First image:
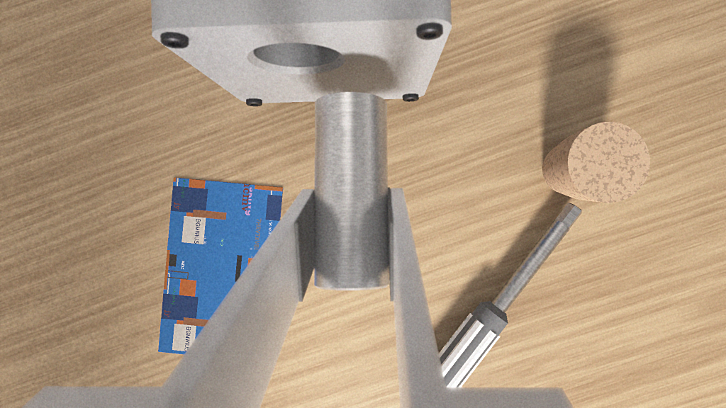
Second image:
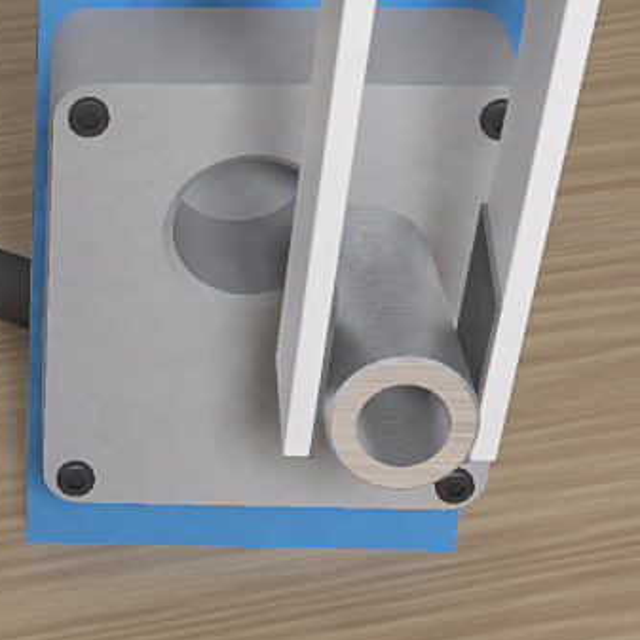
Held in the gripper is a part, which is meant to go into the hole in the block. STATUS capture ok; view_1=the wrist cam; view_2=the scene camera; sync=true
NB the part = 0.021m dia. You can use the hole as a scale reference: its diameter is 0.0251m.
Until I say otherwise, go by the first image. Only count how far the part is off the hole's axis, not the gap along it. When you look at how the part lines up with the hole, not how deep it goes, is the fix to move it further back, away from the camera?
Yes
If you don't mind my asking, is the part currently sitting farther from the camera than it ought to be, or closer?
closer
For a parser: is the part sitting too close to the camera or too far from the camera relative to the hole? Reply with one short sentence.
It is too close to the camera.
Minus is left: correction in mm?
-15.5 mm
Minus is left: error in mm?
15.5 mm
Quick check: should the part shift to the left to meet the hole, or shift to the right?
It should shift to the left.
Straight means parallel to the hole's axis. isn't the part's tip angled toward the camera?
no
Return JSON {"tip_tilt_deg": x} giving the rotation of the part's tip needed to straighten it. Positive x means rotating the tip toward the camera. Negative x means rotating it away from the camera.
{"tip_tilt_deg": 5}
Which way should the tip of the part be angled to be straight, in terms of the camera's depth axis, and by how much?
Toward the camera, 5°
